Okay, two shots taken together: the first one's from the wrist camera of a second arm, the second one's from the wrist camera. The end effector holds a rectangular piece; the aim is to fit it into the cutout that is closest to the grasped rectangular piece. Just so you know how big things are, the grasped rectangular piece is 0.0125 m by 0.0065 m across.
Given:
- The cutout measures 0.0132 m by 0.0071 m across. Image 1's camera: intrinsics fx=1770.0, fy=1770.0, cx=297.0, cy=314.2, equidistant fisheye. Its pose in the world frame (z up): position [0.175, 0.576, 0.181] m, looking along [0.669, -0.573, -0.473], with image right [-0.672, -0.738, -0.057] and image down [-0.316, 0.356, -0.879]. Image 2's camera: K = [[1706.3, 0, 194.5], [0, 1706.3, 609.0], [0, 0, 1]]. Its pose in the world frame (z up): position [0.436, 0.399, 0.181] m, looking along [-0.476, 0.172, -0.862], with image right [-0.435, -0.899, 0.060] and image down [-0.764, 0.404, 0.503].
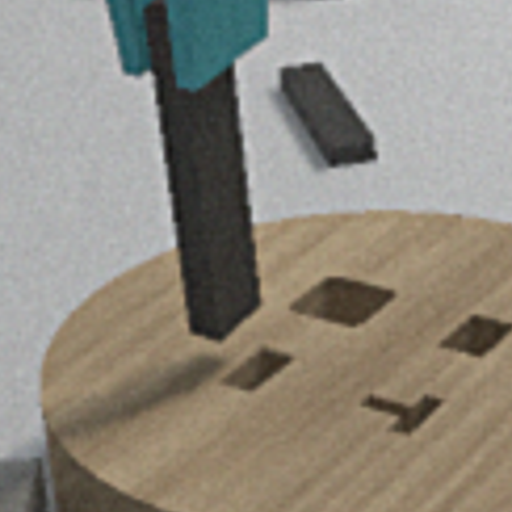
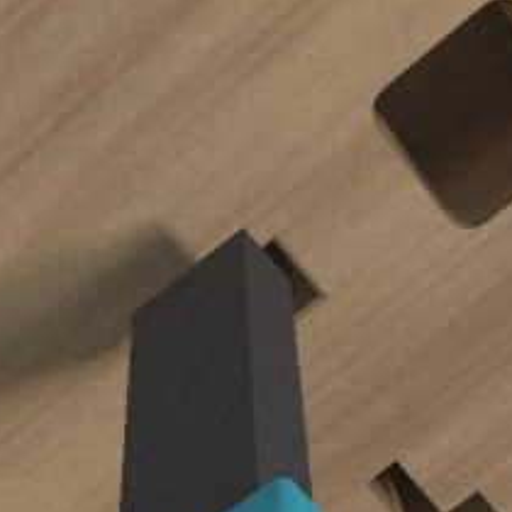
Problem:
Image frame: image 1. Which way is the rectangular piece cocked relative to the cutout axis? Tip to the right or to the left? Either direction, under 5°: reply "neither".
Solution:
neither
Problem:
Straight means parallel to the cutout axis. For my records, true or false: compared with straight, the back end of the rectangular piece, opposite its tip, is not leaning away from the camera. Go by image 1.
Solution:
True
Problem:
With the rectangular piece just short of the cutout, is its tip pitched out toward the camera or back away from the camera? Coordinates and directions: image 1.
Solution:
Back away from the camera
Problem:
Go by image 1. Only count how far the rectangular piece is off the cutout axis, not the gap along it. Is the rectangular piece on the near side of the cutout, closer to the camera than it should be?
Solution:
No
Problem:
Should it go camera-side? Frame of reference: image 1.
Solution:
Yes.
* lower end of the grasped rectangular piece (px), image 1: [226, 323]
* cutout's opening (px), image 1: [256, 368]
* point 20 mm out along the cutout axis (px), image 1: [247, 263]
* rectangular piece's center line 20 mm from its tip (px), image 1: [213, 223]
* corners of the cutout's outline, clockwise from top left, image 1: [216, 380], [260, 347], [294, 356], [251, 391]
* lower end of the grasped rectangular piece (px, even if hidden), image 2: [210, 293]
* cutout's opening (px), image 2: [241, 314]
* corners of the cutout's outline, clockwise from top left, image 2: [163, 330], [273, 240], [321, 297], [211, 384]
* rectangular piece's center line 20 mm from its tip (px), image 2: [212, 405]
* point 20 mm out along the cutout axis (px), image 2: [262, 399]
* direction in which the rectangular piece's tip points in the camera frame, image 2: [0.00, -0.59, 0.81]
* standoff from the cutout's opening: 7.2 mm
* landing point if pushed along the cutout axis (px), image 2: [205, 265]
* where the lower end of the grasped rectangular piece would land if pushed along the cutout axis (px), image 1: [229, 359]
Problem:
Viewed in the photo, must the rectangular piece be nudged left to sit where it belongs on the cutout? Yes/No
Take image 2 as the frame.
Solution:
No
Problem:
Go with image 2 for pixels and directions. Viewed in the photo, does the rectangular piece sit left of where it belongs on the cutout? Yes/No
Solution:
Yes
